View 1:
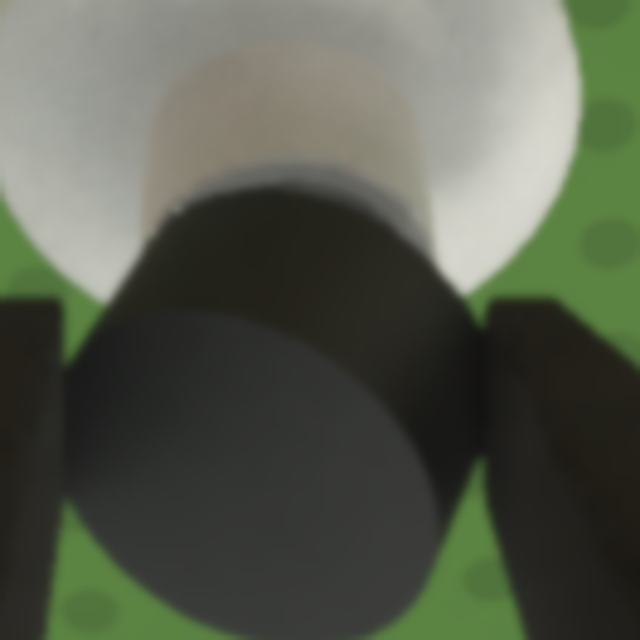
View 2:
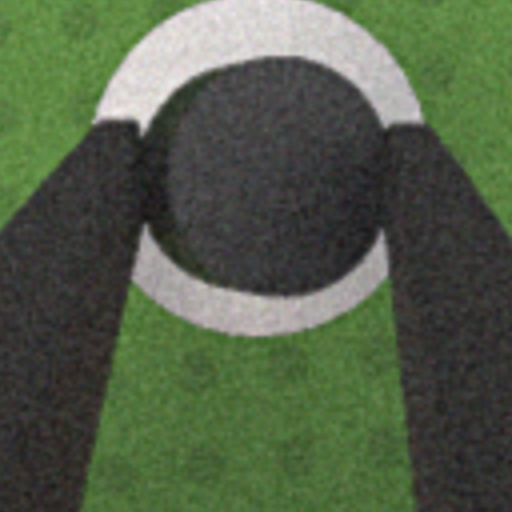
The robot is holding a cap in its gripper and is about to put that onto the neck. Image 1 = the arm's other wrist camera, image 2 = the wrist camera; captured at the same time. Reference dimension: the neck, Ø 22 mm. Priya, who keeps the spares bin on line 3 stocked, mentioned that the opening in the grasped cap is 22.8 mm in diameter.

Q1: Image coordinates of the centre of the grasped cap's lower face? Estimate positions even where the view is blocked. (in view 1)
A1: (309, 349)
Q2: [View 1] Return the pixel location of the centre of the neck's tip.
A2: (289, 281)
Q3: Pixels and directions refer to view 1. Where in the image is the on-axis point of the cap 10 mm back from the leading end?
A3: (259, 443)
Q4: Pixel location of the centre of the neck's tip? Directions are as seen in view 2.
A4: (254, 159)
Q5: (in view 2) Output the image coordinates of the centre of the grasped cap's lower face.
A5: (243, 175)
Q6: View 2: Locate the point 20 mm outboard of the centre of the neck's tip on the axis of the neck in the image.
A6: (249, 156)
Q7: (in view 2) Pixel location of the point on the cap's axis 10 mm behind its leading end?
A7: (272, 175)
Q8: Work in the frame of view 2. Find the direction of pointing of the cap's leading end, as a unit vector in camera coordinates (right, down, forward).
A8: [-0.38, 0.12, 0.92]
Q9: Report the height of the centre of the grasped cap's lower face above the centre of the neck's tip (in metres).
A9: 0.0099 m
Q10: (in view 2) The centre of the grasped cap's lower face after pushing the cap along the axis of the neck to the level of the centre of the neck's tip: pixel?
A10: (246, 176)
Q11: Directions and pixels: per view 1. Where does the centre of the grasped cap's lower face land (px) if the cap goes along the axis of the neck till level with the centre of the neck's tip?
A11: (304, 258)
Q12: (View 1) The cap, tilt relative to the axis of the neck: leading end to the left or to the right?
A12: right
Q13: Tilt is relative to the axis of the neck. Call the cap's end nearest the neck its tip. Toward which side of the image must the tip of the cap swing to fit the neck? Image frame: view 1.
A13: Left
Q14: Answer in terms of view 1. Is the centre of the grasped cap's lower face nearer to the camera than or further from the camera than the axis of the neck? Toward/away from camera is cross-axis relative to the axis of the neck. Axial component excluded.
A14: nearer
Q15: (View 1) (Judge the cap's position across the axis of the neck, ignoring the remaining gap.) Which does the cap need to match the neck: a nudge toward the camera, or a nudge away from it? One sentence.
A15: It needs a nudge away from the camera.
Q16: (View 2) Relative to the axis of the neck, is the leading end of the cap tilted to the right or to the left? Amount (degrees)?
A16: left, 22 degrees
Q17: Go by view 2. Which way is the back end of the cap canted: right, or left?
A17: It's canted right.
